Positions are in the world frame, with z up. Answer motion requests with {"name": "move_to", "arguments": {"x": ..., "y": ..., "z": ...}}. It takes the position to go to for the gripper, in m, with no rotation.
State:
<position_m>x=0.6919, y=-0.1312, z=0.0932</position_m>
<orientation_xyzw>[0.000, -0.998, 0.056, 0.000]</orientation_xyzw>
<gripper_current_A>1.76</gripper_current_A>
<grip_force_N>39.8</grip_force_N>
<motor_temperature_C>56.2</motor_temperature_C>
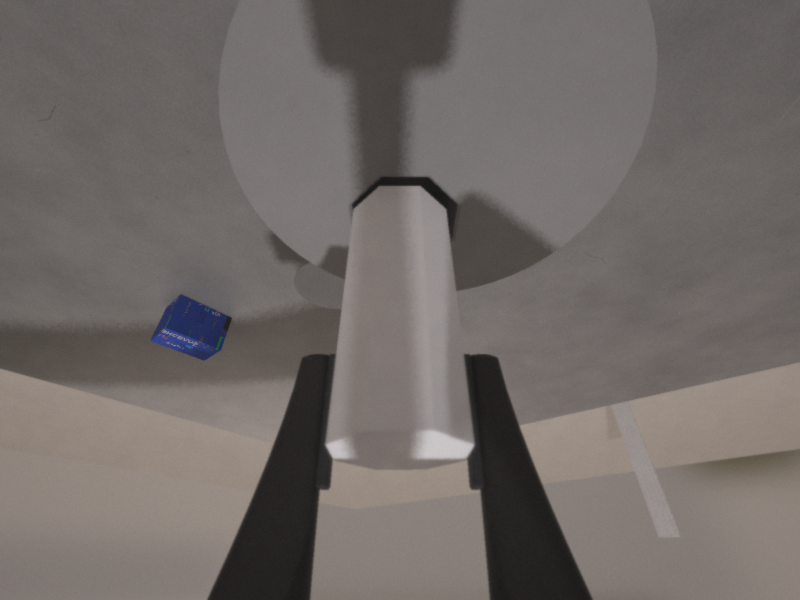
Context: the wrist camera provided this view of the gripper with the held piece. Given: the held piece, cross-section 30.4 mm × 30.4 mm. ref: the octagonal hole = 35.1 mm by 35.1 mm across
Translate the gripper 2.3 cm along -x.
{"name": "move_to", "arguments": {"x": 0.6689, "y": -0.1312, "z": 0.0932}}

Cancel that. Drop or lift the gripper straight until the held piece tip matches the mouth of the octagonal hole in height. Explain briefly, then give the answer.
Now at x=0.6919, y=-0.1312, z=0.0932
Move by x=0.0000, y=0.0000, z=-0.0013
x: 0.6919 + 0.0000 = 0.6919
y: -0.1312 + 0.0000 = -0.1312
z: 0.0932 - 0.0013 = 0.0919
=> {"name": "move_to", "arguments": {"x": 0.6919, "y": -0.1312, "z": 0.0919}}
